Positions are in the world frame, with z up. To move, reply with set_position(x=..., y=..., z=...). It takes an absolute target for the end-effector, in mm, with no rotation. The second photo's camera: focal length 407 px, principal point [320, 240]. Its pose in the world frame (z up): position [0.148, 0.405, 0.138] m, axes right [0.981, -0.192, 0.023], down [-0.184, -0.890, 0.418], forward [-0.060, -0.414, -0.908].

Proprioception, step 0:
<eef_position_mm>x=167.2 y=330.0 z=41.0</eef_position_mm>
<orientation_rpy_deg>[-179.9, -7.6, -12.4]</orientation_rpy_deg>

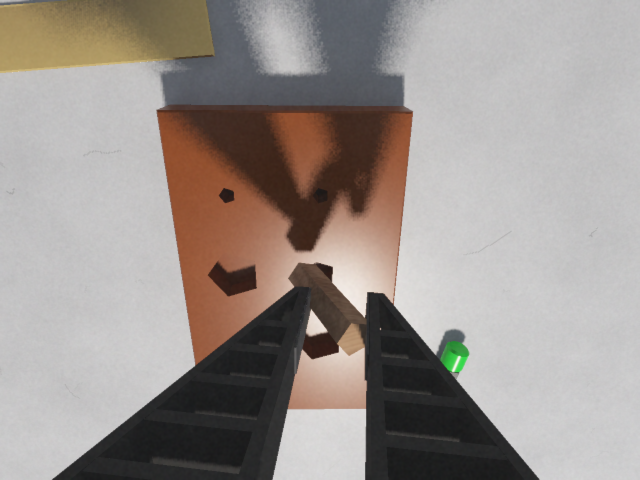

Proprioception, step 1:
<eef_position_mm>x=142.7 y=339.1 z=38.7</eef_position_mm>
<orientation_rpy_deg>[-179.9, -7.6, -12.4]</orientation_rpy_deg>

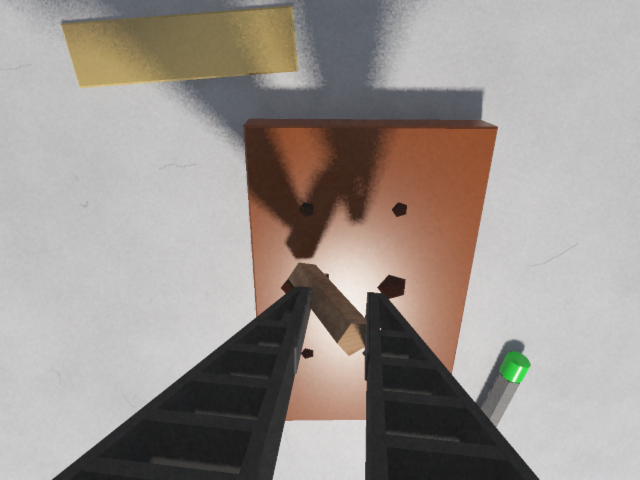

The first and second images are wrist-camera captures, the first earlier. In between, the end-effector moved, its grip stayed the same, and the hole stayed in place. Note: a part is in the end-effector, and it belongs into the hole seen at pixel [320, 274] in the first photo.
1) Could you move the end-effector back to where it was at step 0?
set_position(x=167.2, y=330.0, z=41.0)
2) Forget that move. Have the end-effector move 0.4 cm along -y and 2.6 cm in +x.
set_position(x=168.7, y=335.1, z=38.7)
